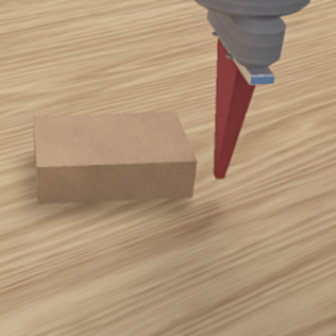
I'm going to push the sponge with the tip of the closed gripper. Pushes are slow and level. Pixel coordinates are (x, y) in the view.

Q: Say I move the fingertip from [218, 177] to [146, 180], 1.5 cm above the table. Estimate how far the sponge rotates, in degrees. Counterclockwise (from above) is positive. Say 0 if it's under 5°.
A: -16
